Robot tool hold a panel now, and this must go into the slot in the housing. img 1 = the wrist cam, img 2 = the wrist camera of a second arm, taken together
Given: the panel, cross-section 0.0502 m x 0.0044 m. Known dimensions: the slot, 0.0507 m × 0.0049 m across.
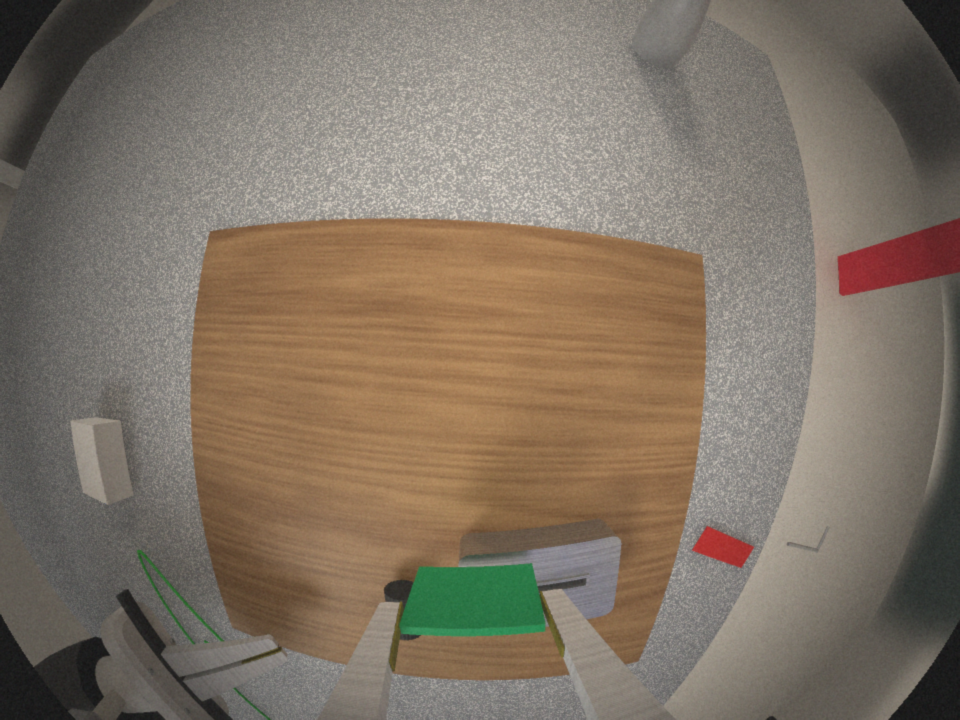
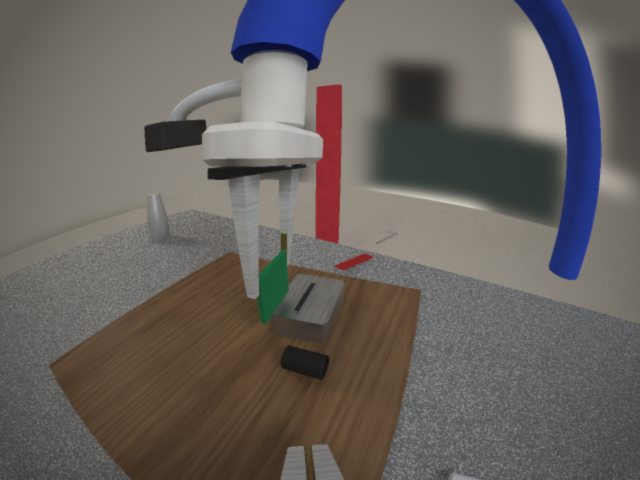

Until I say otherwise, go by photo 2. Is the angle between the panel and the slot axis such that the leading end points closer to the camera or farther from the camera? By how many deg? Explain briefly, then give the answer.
Leading end at (276, 305)
30 mm back along its center line: (272, 276)
If it were straight, that would be at (273, 275)
The difference has a component of 0.8 px closer to the camera
At about 0.58 px/mm, that's 0.8 / 0.58 = 1.4 mm
Its back end leans asin(1.4 / 30) = 3° that way, so its leading end points farther from the camera
=> Farther, 3°
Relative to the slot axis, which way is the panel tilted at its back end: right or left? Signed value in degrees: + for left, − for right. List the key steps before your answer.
Leading end at (276, 305)
30 mm back along its center line: (272, 276)
If it were straight, that would be at (273, 275)
The difference has a component of 0.7 px left
At about 1.23 px/mm, that's 0.7 / 1.23 = 0.6 mm
Its back end leans asin(0.6 / 30) = 1° that way, so its leading end points right
=> +1
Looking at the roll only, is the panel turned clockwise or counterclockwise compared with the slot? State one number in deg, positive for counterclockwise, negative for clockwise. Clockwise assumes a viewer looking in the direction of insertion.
0
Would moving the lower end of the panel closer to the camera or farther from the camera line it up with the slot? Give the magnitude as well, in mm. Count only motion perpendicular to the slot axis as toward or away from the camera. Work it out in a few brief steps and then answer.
Photo 2: leading end at (276, 305), slot at (305, 295)
Photo 1: leading end at (475, 570), slot at (535, 589)
Let g be the gap along the axis, d the offset away from photo 2's camera, and s the offset to the right in photo 2
s ≈ -26.8 mm
In photo 2 it looks -8.4 mm out along the axis: 0.84 g + 0.54 d + 0.03 s = -8.4
In photo 1 it looks -22.9 mm across the axis (right is positive): 0.98 d + 0.17 s = -22.9
Solving: g = 3.0 mm, d = -18.7 mm
=> Farther, 18.7 mm
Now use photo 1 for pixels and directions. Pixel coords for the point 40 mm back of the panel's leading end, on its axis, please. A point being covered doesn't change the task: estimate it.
(471, 629)
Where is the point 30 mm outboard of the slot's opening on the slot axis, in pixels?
(547, 630)
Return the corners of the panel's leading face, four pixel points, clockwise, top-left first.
(419, 566), (532, 562), (532, 570), (420, 573)
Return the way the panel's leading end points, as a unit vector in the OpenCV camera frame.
[0.01, 0.03, 1.00]
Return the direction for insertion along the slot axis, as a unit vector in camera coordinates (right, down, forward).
[-0.04, 0.04, 1.00]
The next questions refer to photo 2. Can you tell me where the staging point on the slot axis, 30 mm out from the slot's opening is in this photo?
(305, 267)
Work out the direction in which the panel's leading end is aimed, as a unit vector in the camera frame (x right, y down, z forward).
[0.01, 0.90, 0.43]
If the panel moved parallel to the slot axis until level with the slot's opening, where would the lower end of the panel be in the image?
(276, 308)
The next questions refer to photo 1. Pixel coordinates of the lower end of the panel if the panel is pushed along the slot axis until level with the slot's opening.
(475, 566)
